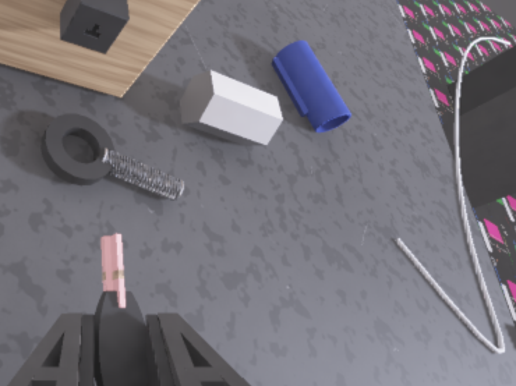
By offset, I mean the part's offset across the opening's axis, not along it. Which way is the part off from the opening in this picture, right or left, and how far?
Right, 1.7 mm
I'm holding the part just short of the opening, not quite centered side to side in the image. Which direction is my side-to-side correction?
Leftward.
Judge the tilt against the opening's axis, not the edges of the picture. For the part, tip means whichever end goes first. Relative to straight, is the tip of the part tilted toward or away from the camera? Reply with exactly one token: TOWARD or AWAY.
TOWARD
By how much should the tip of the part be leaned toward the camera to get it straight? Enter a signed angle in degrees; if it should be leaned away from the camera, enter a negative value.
-8°
